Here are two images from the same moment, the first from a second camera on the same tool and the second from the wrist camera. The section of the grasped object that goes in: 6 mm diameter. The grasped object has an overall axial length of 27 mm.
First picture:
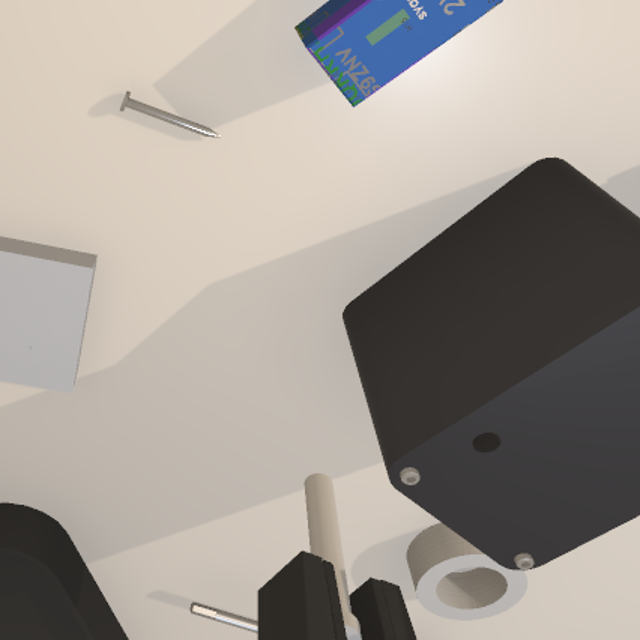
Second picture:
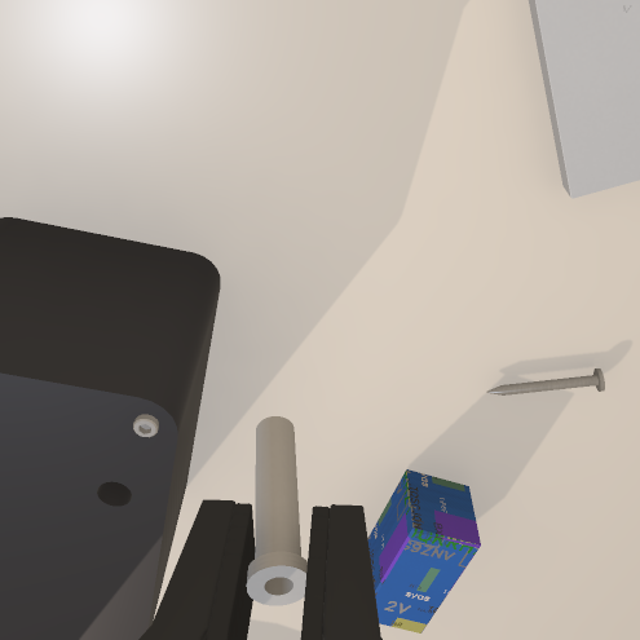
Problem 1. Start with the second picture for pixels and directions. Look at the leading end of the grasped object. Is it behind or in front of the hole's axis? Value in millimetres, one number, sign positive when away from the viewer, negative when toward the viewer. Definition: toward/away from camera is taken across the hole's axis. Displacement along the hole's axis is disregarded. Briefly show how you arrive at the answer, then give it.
The second picture: tip at [275, 430], hole at [114, 494]
The first picture: tip at [318, 484], hole at [486, 442]
Let g be the gap along the axis, d the offset away from the second picture's camera, and s the offset to the right in the second picture
s ≈ 23.4 mm
In the second picture it looks -15.2 mm out along the axis: 0.77 g + 0.64 d - 0.07 s = -15.2
In the first picture it looks -35.2 mm across the axis (right is positive): 0.96 d - 0.27 s = -35.2
Solving: g = 7.4 mm, d = -30.1 mm
Answer: -30.1
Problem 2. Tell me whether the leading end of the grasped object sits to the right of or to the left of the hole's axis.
Right
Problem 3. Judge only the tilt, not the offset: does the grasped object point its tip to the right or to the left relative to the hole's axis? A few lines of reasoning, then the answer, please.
Tip at [275, 430]
20 mm back along its center line: [277, 540]
If it were straight, that would be at [262, 536]
The difference has a component of 15.6 px to the right
At about 7.49 px/mm, that's 15.6 / 7.49 = 2.1 mm
Its tail end leans asin(2.1 / 20) = 6° that way, so its tip points to the left
Answer: Left
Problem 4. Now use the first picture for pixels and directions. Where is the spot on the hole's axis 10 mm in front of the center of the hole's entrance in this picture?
[509, 489]
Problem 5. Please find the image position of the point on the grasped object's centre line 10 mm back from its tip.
[324, 533]
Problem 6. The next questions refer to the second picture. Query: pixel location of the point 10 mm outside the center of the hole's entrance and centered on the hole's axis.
[98, 540]
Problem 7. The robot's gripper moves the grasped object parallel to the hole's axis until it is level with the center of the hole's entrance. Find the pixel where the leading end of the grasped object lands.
[278, 399]
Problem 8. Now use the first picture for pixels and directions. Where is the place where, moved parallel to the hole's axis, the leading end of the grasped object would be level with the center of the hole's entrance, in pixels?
[313, 451]
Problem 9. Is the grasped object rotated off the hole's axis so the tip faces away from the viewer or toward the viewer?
Away
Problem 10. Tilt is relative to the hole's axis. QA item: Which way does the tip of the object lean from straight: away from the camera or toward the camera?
The tip leans 6° away from the camera.
